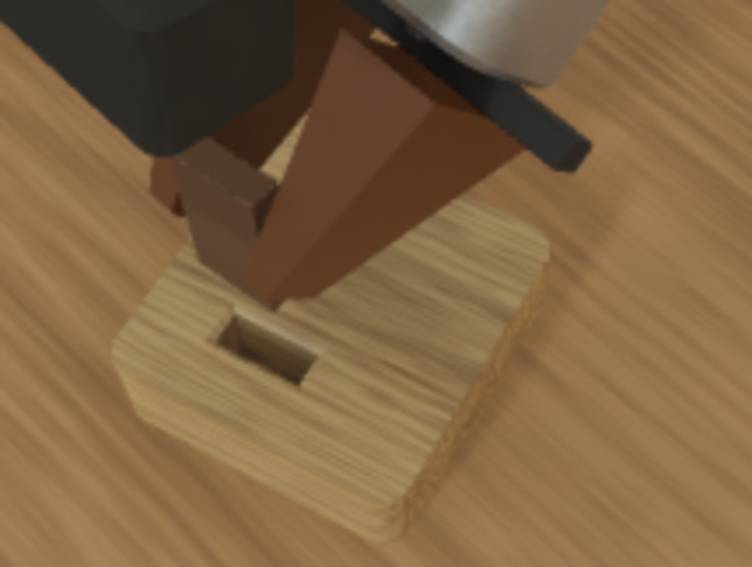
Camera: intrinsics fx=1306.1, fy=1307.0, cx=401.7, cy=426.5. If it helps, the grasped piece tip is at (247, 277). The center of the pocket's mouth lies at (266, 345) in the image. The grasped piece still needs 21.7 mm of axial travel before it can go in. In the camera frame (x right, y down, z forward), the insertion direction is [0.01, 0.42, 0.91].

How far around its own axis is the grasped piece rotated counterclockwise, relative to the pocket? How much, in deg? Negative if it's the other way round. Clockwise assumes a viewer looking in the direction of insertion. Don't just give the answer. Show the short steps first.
Across its tip, its midline runs from (236, 288) to (259, 265)
Matched to the pocket, that would run from (238, 290) to (257, 264)
So it's rolled about 9° clockwise
Answer: -9
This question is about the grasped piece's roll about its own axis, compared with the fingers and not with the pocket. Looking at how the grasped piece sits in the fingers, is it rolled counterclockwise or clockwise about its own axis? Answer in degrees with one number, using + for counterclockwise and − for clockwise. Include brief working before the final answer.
Across its tip, its midline runs from (236, 288) to (259, 265)
Square in the fingers, that would run from (234, 287) to (261, 266)
So it's rolled about 8° counterclockwise
Answer: 8
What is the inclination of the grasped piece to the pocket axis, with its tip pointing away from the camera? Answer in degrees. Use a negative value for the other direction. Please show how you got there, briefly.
Tip at (247, 277)
30 mm back along its center line: (225, 179)
If it were straight, that would be at (227, 183)
The difference has a component of 5.1 px farther from the camera
At about 4.9 px/mm, that's 5.1 / 4.9 = 1.0 mm
Its top leans asin(1.0 / 30) = 2° that way, so its tip points closer to the camera
Answer: -2
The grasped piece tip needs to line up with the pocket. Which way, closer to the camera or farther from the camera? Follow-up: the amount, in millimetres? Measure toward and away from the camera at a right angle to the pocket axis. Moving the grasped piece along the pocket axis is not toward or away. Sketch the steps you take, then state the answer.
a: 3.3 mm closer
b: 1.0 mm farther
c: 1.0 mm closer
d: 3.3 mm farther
Tip at (247, 277), pocket at (266, 345)
Gap along the axis ≈ 21.7 mm
Pushed straight in, it lands at (259, 332)
Its miss has a component of 14.2 px farther from the camera
Scale that way ≈ 4.3 px/mm
Offset = 14.2 / 4.3 = 3.3 mm
Answer: a
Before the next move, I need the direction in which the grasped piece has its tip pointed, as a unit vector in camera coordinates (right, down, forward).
[0.02, 0.45, 0.89]
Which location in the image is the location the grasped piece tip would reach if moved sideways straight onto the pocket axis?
(254, 291)
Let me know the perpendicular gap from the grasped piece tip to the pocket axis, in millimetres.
3.4 mm
